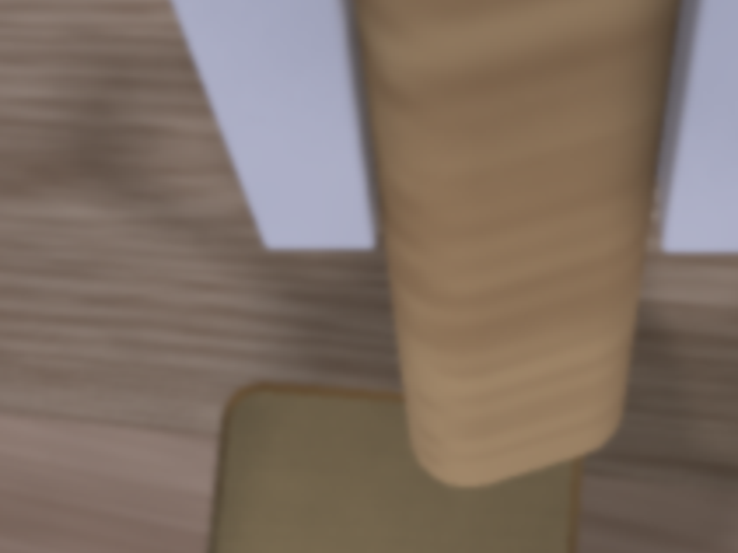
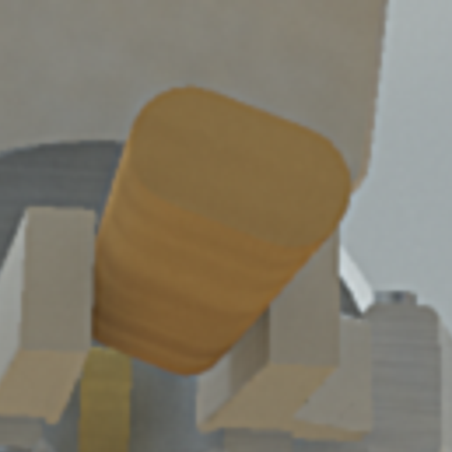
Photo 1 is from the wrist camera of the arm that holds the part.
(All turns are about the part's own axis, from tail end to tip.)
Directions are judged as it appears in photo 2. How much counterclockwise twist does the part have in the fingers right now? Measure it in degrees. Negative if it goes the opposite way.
-19
